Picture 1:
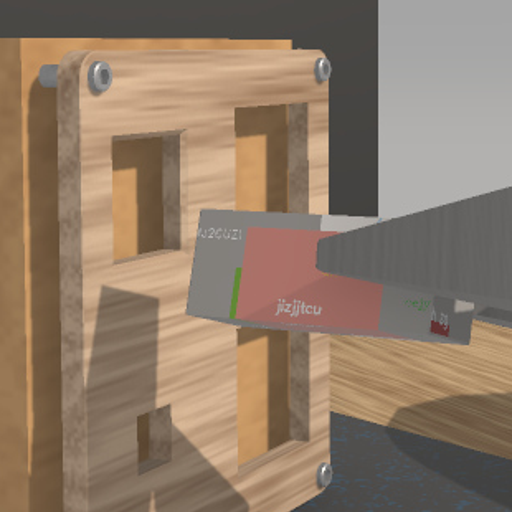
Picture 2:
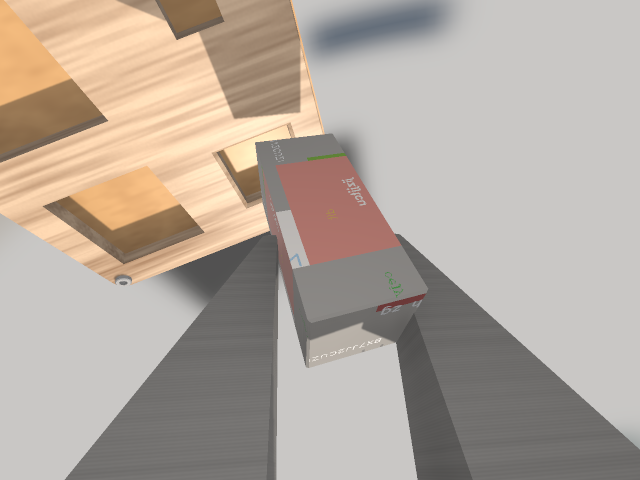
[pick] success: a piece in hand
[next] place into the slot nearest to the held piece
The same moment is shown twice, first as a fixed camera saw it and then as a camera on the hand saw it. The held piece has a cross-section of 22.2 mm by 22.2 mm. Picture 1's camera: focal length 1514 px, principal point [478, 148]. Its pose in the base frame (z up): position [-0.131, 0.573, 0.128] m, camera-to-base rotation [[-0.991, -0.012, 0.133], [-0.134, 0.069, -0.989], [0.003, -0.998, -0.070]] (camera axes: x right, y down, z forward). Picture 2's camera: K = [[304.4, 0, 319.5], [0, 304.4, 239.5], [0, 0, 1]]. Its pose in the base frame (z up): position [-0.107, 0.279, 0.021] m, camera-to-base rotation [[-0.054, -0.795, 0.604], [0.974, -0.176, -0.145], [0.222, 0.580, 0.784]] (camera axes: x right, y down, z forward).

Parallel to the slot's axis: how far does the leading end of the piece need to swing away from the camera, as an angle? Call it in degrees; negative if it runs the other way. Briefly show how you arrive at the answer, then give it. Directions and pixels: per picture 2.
Leading end at [294, 169]
50 mm back along its center line: [352, 311]
If it were straight, that would be at [352, 311]
The difference has a component of 0.0 px closer to the camera
At about 2.06 px/mm, that's 0.0 / 2.06 = 0.0 mm
Its tail end leans asin(0.0 / 50) = 0° that way
=> 0
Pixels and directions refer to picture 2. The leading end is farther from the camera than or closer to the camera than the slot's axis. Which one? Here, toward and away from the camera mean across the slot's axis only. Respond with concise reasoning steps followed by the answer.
Picture 2: leading end at [294, 169], slot at [266, 169]
Picture 1: leading end at [219, 268], slot at [151, 198]
Let g be the gap along the axis, d the offset away from picture 2's camera, and s the offset to the right in picture 2
s ≈ 9.3 mm
In picture 2 it looks 2.3 mm out along the axis: 0.59 g + 0.81 d - 0.05 s = 2.3
In picture 1 it looks 14.9 mm out along the axis: 0.83 g - 0.04 d - 0.56 s = 14.9
Solving: g = 23.6 mm, d = -13.8 mm
=> closer
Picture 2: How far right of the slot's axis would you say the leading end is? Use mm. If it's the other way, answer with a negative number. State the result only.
9.3
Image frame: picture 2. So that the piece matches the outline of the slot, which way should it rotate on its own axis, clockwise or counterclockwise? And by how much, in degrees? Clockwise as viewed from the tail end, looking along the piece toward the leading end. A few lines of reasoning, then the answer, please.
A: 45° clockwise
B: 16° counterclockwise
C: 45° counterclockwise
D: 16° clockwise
Across its leading end, its midline runs from [260, 174] to [327, 165]
Matched to the slot, that would run from [262, 182] to [327, 157]
So it's rolled about 16° clockwise
=> B
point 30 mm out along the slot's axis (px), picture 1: [268, 203]
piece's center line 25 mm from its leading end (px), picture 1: [323, 275]
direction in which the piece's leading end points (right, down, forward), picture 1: [-0.93, -0.03, 0.37]
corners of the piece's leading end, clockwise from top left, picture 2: [256, 142], [330, 134], [325, 191], [263, 201]
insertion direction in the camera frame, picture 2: [-0.29, -0.73, 0.62]
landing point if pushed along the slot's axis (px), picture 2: [279, 130]
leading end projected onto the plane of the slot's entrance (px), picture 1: [126, 262]
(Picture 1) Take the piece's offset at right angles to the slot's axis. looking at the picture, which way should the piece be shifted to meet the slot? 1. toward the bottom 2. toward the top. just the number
2
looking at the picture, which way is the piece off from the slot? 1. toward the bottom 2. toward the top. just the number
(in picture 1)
1
